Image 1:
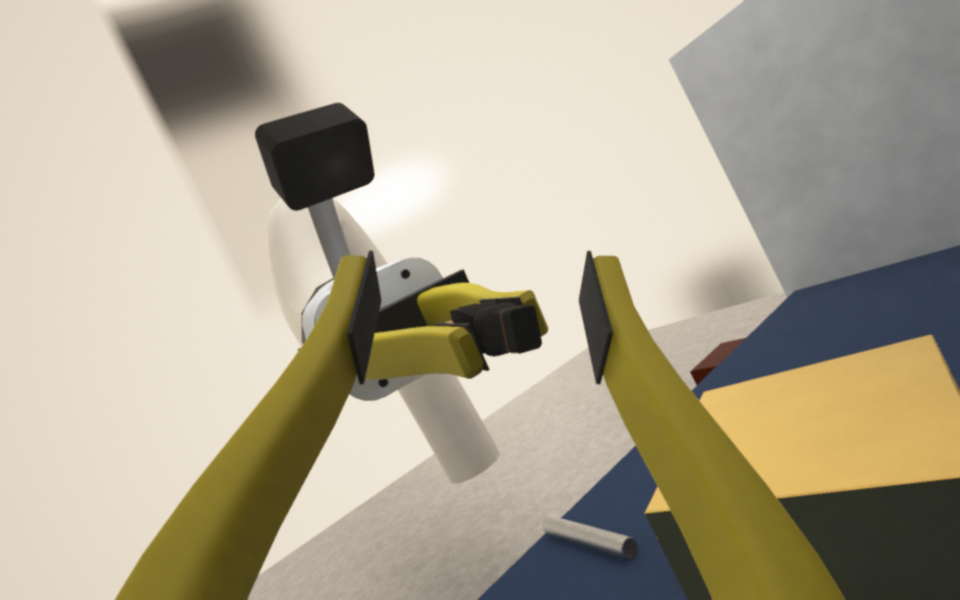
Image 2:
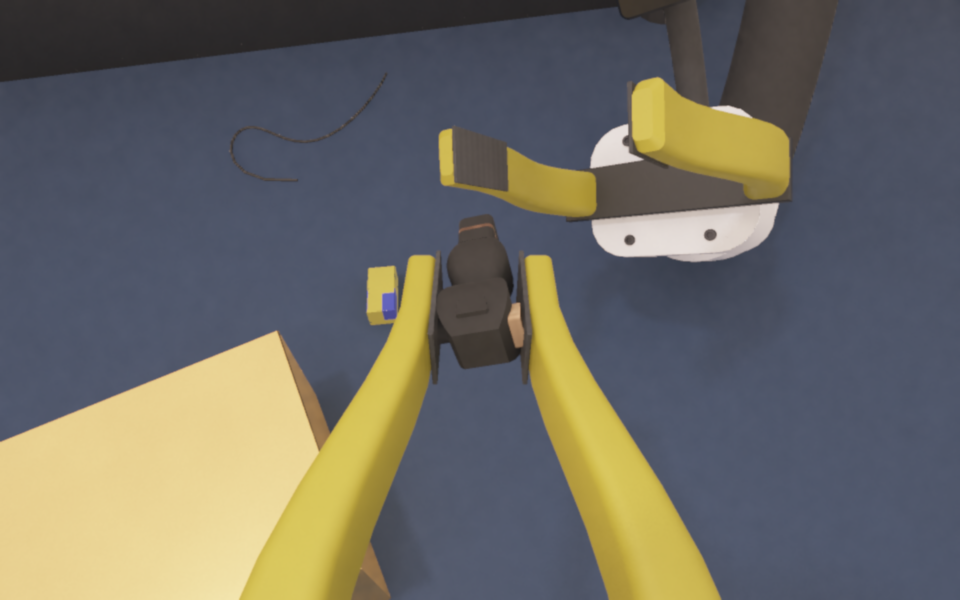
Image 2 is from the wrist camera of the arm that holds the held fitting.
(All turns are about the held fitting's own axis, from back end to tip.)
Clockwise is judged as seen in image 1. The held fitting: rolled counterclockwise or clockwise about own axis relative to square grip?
clockwise
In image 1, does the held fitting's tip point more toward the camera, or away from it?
toward
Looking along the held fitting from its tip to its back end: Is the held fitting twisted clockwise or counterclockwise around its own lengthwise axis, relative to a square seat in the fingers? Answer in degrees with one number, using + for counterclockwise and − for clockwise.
-14
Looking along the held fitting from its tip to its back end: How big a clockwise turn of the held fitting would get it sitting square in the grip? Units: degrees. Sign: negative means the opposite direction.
-14
